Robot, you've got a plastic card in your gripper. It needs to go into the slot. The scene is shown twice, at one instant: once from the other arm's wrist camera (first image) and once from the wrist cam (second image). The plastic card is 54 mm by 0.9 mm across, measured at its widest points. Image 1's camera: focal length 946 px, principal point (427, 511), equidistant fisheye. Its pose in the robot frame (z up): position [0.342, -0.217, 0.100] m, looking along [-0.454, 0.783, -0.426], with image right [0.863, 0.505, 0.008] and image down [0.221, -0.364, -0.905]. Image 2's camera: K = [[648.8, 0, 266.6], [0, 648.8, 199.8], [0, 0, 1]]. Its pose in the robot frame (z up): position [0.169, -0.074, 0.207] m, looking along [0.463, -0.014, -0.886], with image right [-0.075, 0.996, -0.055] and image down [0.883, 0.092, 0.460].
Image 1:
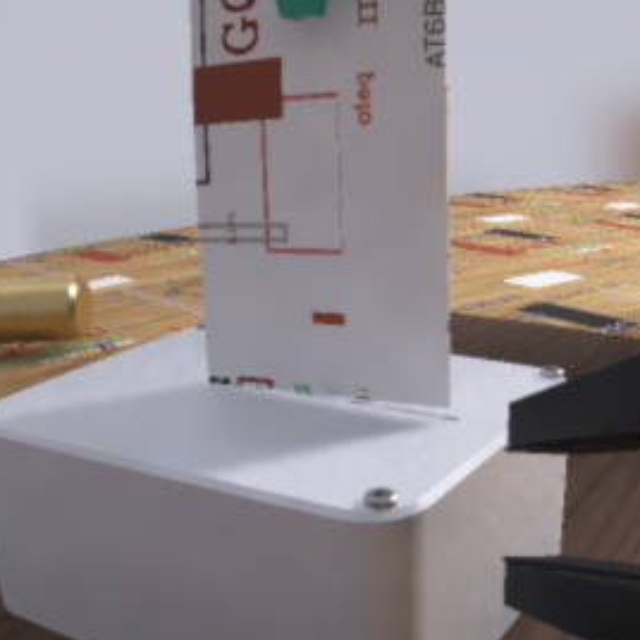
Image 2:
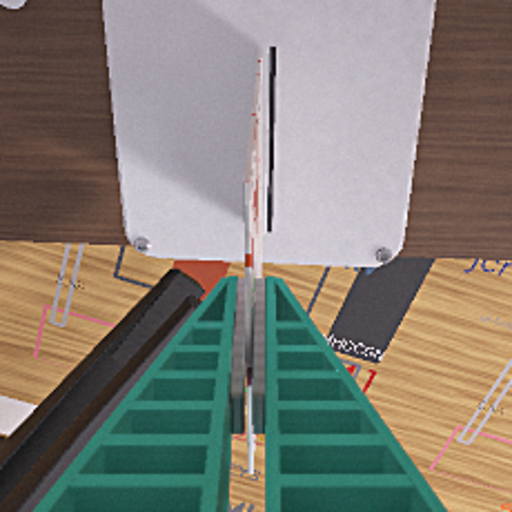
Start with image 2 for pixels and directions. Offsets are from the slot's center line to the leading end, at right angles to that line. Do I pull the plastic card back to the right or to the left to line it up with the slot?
right

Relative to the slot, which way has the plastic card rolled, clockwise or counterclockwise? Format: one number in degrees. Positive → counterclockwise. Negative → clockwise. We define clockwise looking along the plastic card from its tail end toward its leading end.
1

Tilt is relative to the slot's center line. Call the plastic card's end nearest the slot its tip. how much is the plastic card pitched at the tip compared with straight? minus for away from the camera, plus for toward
-3°

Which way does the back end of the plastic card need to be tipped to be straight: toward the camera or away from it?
The back end needs to be tipped away from the camera.
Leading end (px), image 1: (321, 394)
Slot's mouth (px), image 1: (328, 396)
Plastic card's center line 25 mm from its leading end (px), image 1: (315, 263)
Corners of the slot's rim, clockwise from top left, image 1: (219, 380), (224, 378), (453, 417), (450, 419)
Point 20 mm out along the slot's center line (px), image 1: (326, 295)
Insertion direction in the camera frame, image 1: [-0.01, 0.90, 0.43]
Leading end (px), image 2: (261, 147)
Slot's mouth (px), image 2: (271, 146)
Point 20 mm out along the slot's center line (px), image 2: (267, 178)
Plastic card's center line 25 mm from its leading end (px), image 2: (259, 184)
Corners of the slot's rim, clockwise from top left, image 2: (270, 50), (276, 50), (271, 230), (266, 230)
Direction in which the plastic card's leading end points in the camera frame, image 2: [0.01, -0.42, 0.91]
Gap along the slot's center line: 1 mm
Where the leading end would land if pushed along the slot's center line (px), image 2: (261, 146)
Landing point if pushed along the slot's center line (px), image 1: (321, 400)
